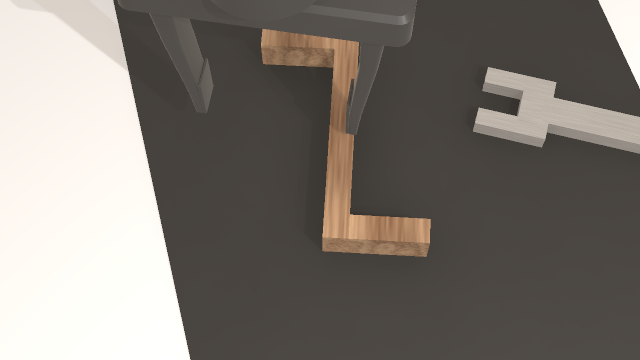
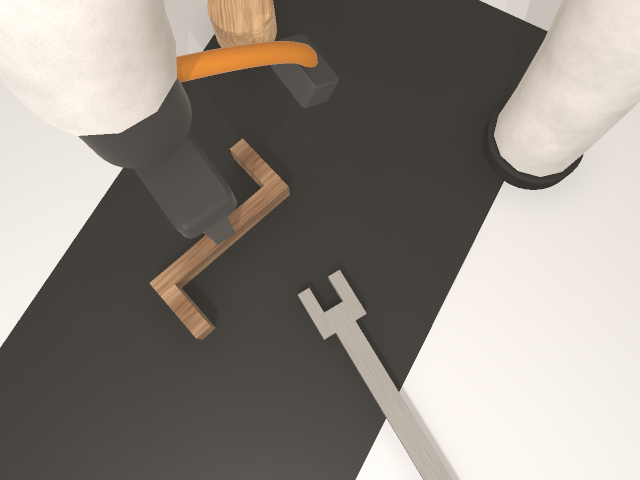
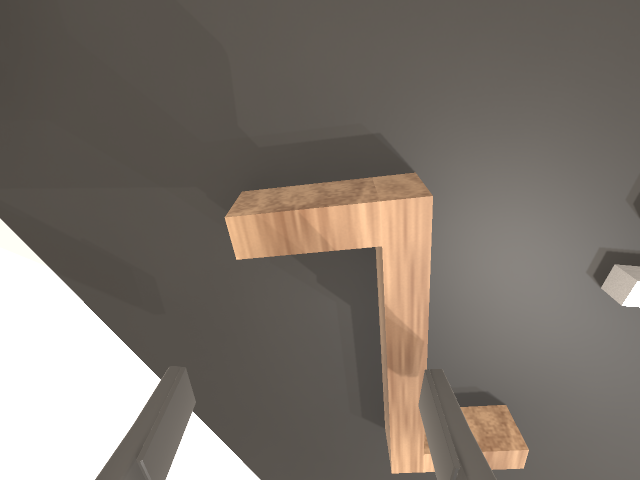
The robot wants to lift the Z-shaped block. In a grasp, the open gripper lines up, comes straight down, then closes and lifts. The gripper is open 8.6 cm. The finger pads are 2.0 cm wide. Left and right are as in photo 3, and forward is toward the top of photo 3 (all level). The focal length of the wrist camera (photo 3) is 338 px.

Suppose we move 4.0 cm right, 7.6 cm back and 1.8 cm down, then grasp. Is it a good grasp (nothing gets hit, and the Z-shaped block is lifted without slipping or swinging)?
No
